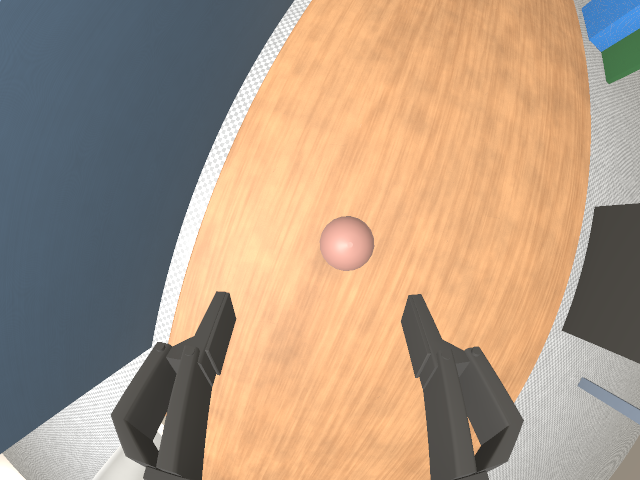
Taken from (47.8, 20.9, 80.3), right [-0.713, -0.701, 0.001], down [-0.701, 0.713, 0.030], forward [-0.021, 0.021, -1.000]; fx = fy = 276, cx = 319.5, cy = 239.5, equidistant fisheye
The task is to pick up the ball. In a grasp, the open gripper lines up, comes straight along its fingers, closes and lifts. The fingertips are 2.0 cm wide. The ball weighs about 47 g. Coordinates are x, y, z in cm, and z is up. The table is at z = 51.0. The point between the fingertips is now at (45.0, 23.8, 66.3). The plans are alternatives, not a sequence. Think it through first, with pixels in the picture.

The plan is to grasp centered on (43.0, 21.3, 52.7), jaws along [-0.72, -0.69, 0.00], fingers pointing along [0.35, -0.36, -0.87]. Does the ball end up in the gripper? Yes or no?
Open fingertips: (304, 267) and (394, 268)
Their height above the table: 1.7 cm
Way in: clear.
The fingers overlap it by 1.7 cm from their tips.
They only catch its edge, so the first finger pushes it aside.
Answer: No

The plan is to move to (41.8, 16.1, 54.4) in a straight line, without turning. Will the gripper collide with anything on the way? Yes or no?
Path of the gripper's tip: (318, 309) to (399, 240)
Height above the table: 15.3 cm to 3.4 cm
After 12.1 cm, a finger hits the ball at (339, 255).
Answer: Yes

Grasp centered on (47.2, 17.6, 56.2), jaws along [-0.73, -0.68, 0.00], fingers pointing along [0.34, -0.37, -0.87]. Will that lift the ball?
Open fingertips: (298, 208) and (401, 212)
Their height above the table: 5.2 cm
Way in: clear.
Between the pads: nothing. They close 0.4 cm to the side of it.
Answer: No.
